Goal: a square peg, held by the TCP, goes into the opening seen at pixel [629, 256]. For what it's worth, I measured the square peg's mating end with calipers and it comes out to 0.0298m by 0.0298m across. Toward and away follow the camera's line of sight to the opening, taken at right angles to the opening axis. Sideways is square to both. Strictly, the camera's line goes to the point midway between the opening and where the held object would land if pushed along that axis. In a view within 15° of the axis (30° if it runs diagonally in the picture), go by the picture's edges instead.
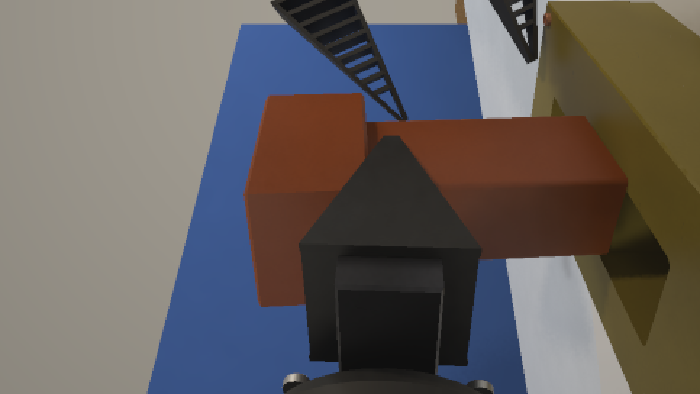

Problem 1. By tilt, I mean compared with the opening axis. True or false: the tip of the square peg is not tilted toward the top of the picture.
False

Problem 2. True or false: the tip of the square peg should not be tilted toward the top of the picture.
True

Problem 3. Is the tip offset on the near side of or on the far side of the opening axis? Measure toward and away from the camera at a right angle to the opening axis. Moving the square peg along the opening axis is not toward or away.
far side

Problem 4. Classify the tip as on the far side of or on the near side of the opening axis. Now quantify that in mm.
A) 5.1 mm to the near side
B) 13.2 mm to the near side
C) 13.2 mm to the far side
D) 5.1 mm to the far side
C

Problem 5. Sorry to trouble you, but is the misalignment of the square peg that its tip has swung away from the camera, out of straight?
Yes
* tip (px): x=594, y=182
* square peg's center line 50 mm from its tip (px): x=433, y=187
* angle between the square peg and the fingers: 85 degrees
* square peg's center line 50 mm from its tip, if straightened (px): x=432, y=181
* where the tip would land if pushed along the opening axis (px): x=598, y=182
